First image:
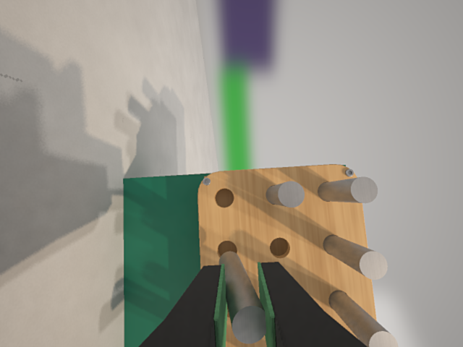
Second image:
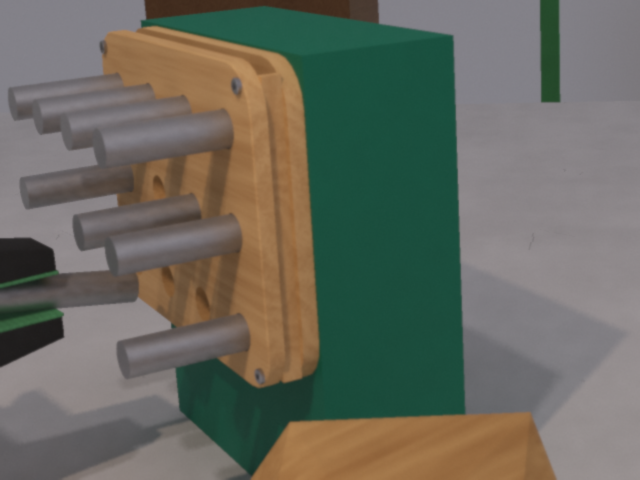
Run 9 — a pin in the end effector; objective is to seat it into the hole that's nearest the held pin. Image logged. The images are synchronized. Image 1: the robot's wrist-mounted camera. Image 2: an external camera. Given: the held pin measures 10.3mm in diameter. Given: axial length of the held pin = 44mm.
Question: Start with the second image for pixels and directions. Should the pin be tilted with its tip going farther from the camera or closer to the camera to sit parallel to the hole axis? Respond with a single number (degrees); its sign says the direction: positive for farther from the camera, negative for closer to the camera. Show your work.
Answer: Tip at (131, 285)
30 mm back along its center line: (37, 292)
If it were straight, that would be at (34, 305)
The difference has a component of 3.2 px closer to the camera
At about 0.77 px/mm, that's 3.2 / 0.77 = 4.2 mm
Its back end leans asin(4.2 / 30) = 8° that way, so its tip points farther from the camera
Answer: -8
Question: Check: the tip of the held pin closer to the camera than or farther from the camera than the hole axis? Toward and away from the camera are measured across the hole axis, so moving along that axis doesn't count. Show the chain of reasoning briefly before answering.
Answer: The second image: tip at (131, 285), hole at (167, 280)
The first image: tip at (229, 262), hole at (227, 250)
Let g be the gap along the axis, d the offset away from the second image's camera, and s the offset downward in the second image
s ≈ -0.8 mm
In the second image it looks 10.9 mm out along the axis: 0.95 g + 0.32 d = 10.9
In the first image it looks 4.8 mm out along the axis: 0.24 g - 0.82 d + 0.52 s = 4.8
Solving: g = 12.4 mm, d = -2.7 mm
Answer: closer
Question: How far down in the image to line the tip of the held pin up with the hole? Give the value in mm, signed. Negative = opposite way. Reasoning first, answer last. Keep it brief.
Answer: Tip at (131, 285), hole at (167, 280)
Gap along the axis ≈ 12.4 mm
Pushed straight in, it lands at (170, 277)
Its miss has a component of 2.5 px up in the image
Scale that way ≈ 3.24 px/mm
Offset = 2.5 / 3.24 = 0.8 mm
Answer: 0.8
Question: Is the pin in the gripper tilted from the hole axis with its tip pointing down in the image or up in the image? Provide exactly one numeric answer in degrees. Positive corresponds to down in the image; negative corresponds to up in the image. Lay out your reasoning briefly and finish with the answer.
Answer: Tip at (131, 285)
30 mm back along its center line: (37, 292)
If it were straight, that would be at (34, 305)
The difference has a component of 12.2 px up in the image
At about 3.43 px/mm, that's 12.2 / 3.43 = 3.6 mm
Its back end leans asin(3.6 / 30) = 7° that way, so its tip points down in the image
Answer: 7
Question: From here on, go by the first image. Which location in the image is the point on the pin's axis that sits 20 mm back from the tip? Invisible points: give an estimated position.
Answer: (236, 282)
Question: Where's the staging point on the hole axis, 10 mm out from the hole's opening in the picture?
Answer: (226, 255)
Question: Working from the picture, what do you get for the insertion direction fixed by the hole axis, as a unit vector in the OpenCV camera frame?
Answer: [0.02, 0.10, 0.99]
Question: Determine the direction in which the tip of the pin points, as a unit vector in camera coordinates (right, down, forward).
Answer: [-0.14, 0.02, 0.99]
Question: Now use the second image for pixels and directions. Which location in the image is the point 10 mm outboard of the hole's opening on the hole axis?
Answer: (137, 286)
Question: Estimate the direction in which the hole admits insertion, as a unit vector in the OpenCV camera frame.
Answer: [0.88, -0.18, 0.43]
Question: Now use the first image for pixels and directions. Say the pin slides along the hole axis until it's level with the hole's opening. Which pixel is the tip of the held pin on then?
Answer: (230, 255)
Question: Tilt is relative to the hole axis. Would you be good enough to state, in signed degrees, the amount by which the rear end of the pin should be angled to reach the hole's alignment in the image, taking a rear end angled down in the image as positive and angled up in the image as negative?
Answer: -5°
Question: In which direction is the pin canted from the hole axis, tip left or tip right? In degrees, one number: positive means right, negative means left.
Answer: -9
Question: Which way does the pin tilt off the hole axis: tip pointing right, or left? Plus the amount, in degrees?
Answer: 9° left
